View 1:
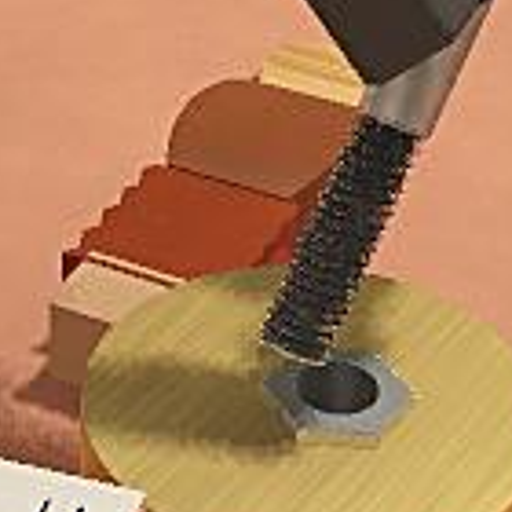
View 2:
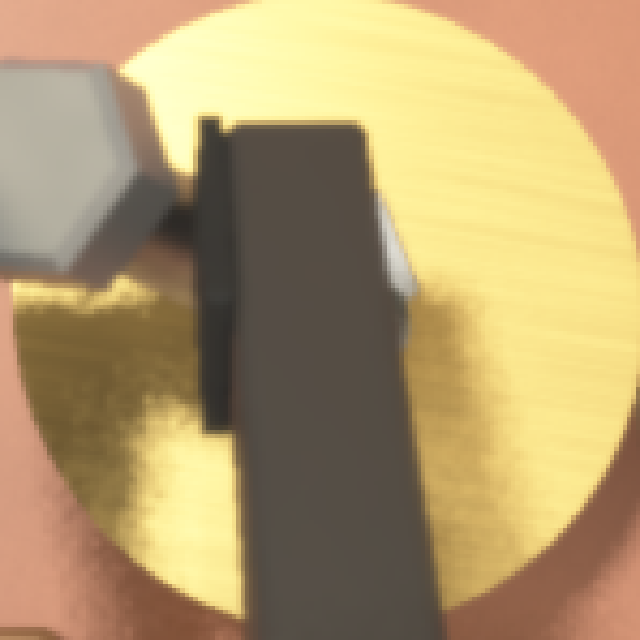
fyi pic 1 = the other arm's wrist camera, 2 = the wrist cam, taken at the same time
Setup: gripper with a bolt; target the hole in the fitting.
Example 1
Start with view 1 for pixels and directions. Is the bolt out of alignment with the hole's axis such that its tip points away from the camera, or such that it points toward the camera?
toward
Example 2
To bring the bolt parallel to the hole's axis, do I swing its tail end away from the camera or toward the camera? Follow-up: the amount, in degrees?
toward, 27°
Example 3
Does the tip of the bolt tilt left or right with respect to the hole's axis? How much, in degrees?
left, 17°
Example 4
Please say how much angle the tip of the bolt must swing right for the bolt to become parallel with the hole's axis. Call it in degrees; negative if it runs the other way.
+17
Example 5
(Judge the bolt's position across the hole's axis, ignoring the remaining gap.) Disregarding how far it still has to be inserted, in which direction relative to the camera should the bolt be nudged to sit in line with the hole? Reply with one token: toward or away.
away
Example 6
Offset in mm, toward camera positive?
2 mm
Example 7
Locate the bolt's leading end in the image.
(290, 350)
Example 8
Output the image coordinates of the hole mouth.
(337, 388)
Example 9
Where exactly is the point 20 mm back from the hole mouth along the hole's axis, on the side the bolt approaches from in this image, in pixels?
(355, 261)
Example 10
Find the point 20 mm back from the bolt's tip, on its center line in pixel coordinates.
(356, 203)
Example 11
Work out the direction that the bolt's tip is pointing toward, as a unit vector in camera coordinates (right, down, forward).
[-0.35, 0.87, 0.35]
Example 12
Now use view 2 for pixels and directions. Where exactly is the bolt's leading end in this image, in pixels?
(364, 327)
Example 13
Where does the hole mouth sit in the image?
(315, 271)
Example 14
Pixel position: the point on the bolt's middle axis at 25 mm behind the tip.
(240, 266)
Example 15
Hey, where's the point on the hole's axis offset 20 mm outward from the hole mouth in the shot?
(335, 253)
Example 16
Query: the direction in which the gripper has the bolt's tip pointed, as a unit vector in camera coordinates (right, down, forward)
[0.50, 0.32, 0.80]
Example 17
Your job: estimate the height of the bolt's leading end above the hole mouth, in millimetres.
7 mm
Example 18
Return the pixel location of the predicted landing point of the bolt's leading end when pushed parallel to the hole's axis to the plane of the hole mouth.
(357, 331)
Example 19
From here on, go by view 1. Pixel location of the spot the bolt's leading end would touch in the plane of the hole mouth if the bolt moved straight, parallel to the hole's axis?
(285, 392)
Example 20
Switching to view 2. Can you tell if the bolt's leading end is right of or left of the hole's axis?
right
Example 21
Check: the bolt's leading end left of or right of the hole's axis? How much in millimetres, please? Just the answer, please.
right, 4 mm
